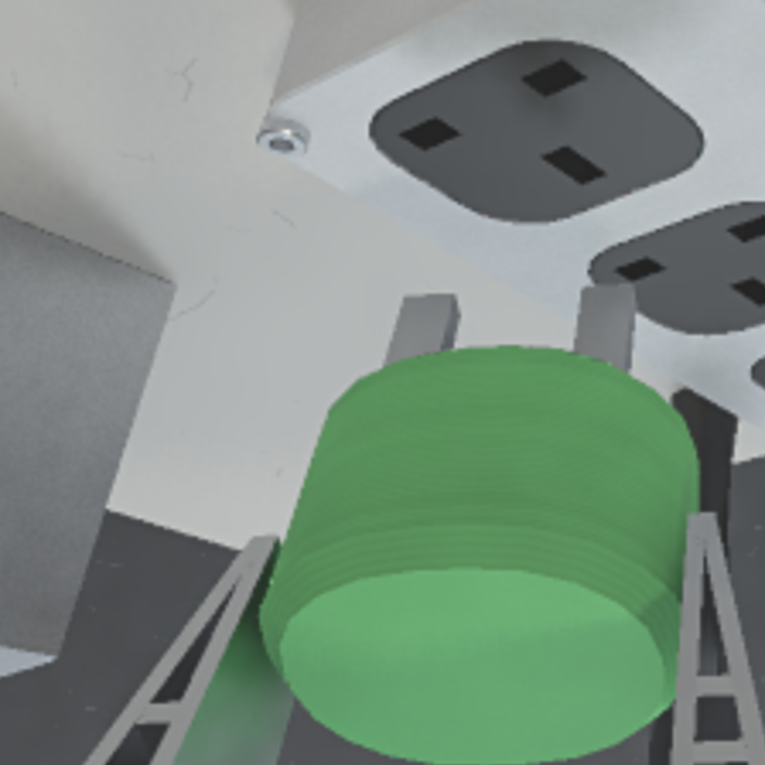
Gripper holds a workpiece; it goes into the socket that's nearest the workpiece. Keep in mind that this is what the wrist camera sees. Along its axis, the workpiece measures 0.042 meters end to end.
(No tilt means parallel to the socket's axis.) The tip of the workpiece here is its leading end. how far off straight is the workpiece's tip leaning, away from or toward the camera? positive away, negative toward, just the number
+16°

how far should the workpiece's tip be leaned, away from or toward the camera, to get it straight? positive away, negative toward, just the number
-16°

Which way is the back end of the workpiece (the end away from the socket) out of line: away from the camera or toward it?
Toward it

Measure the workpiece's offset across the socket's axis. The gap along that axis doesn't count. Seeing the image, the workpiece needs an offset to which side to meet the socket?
The left

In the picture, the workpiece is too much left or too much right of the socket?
Too much right

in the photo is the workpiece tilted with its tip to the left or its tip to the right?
right

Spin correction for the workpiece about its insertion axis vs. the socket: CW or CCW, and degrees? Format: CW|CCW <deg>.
CCW 31

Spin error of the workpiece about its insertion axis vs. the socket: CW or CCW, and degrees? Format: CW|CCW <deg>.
CW 31

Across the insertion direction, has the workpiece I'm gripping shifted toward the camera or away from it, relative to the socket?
It has shifted away from the camera.
